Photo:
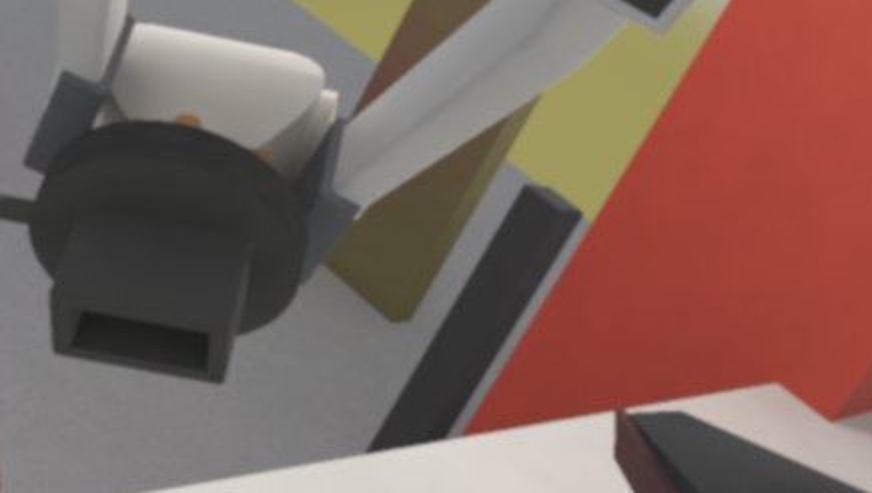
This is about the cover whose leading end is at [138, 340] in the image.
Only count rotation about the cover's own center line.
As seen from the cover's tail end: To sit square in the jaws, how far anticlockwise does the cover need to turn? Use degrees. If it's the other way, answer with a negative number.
19
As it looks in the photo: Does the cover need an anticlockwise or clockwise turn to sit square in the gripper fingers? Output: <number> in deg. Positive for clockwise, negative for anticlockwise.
19
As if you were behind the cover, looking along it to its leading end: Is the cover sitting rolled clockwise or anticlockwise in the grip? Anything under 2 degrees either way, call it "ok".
Clockwise
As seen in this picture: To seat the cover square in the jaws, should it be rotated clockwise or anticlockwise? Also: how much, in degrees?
Clockwise, 19 degrees
